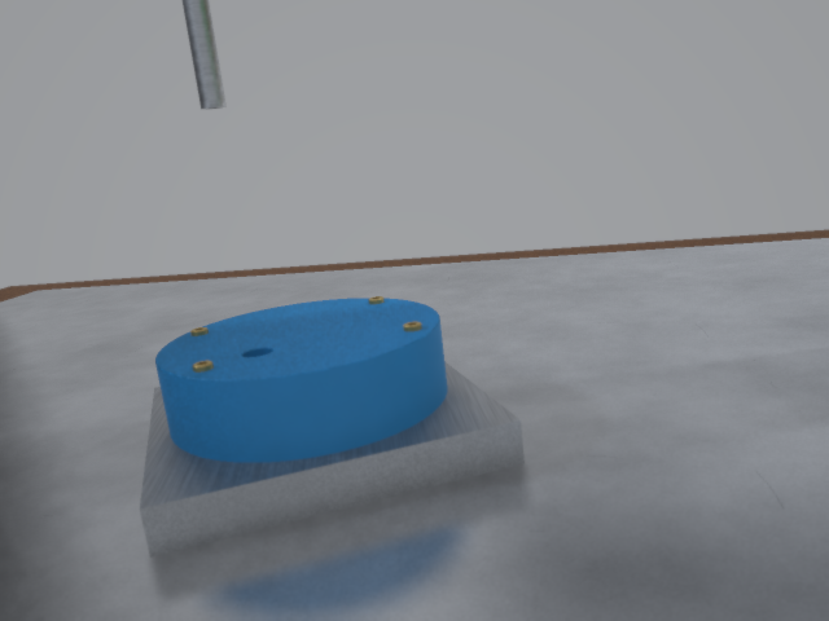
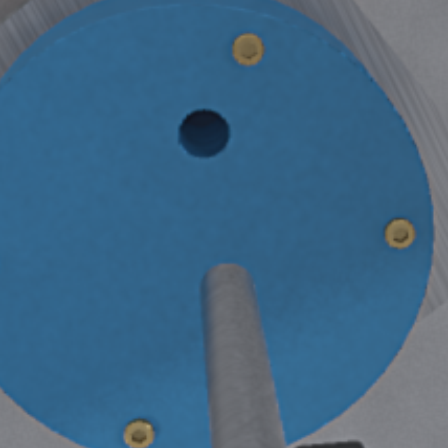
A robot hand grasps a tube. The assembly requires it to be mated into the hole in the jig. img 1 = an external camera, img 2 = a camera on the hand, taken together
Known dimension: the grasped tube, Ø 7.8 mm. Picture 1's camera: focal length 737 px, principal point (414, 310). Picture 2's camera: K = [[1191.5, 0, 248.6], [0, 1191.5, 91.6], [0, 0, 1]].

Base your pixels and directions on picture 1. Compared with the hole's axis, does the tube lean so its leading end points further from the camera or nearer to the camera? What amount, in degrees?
0 degrees

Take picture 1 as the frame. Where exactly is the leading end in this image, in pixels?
(213, 108)

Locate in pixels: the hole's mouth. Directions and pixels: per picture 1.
(257, 352)

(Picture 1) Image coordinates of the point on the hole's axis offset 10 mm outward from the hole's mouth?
(252, 323)

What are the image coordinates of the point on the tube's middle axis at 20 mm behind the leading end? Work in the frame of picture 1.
(202, 41)

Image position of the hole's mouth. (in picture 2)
(204, 134)

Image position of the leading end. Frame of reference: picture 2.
(227, 289)

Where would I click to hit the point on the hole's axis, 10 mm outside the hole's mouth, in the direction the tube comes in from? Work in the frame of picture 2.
(205, 148)

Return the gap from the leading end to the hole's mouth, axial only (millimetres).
80.6

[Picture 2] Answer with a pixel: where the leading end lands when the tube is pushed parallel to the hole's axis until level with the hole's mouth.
(206, 132)

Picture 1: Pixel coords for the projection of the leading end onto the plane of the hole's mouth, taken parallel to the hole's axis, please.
(255, 352)
